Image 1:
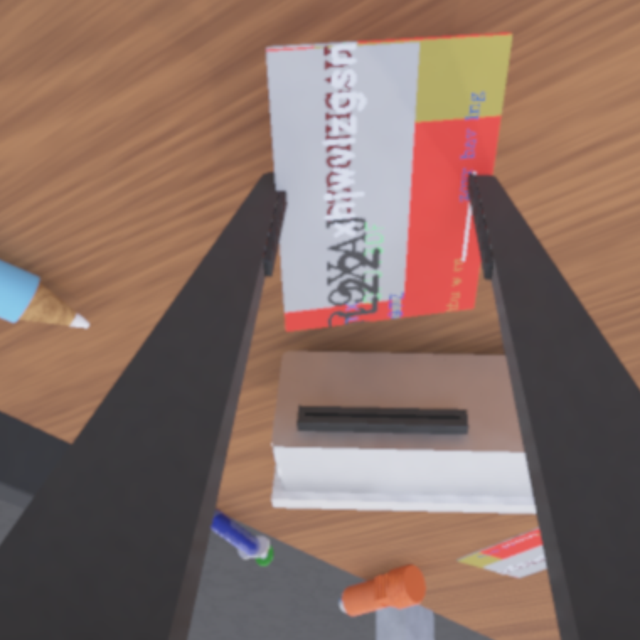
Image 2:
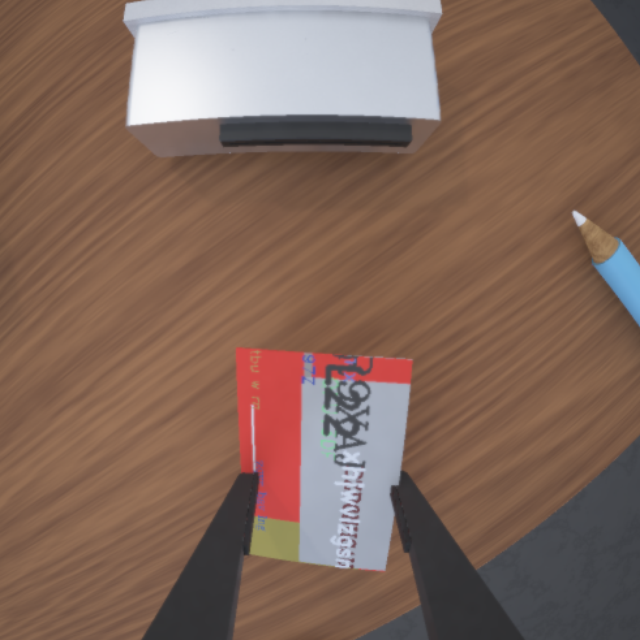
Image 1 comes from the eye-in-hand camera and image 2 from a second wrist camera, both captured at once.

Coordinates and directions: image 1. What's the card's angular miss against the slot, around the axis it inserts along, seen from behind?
11 degrees counterclockwise
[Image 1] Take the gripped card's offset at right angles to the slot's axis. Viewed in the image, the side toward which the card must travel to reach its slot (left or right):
Right
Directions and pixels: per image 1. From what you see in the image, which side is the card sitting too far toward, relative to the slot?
The left
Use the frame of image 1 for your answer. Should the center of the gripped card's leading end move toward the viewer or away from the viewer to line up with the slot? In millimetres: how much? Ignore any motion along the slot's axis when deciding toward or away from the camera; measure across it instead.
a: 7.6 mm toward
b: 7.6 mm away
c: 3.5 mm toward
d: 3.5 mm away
d
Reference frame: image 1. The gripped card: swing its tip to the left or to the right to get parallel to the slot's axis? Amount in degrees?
1° right
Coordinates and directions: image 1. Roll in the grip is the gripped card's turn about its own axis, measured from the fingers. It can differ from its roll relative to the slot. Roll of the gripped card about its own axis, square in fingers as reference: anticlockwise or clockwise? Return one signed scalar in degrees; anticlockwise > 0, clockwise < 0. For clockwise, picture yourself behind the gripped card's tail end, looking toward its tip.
11
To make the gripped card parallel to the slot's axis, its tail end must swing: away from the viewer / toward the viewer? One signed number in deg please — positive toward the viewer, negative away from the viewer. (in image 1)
10
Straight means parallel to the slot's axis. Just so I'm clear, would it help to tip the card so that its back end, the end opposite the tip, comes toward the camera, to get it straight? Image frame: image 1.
Yes
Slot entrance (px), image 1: (382, 415)
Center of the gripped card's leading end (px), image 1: (381, 319)
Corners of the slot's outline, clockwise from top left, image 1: (307, 412), (457, 415), (458, 419), (307, 416)
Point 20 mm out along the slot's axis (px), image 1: (383, 387)
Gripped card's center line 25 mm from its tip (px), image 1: (384, 252)
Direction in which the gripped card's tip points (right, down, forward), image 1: [-0.02, 0.83, 0.56]
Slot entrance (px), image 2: (316, 142)
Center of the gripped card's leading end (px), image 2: (321, 353)
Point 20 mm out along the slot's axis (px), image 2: (317, 203)
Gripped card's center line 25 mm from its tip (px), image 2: (319, 427)
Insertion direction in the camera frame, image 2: [-0.01, -1.00, -0.06]
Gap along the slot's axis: 65.6 mm
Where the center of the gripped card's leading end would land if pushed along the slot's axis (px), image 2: (319, 138)
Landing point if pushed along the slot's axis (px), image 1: (379, 425)
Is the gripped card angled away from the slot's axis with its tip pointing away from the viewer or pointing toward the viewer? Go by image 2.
Toward
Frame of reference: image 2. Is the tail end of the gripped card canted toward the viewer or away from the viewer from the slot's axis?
Away
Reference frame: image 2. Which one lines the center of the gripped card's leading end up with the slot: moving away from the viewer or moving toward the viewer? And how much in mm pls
3.4 mm away
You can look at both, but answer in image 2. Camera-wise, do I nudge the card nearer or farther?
farther
